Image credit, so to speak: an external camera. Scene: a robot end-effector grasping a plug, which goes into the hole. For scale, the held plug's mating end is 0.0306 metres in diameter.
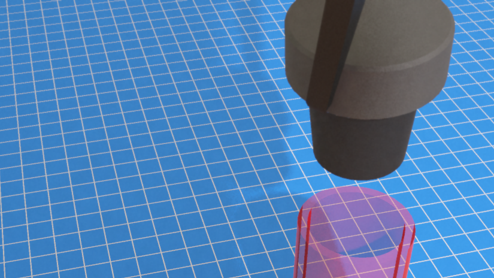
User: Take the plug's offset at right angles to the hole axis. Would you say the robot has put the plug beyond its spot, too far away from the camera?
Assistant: No
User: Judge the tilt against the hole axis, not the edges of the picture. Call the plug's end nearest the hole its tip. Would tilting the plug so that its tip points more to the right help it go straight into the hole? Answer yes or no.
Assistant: no
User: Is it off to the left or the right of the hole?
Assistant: left
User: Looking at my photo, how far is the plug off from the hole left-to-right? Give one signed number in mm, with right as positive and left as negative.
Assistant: -2 mm
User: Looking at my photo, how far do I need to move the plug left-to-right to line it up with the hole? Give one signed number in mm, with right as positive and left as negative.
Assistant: +2 mm
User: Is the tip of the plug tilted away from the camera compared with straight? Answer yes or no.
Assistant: yes
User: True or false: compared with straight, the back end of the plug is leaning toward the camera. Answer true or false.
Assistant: true
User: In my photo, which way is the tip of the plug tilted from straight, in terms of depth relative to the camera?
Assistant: Away from the camera
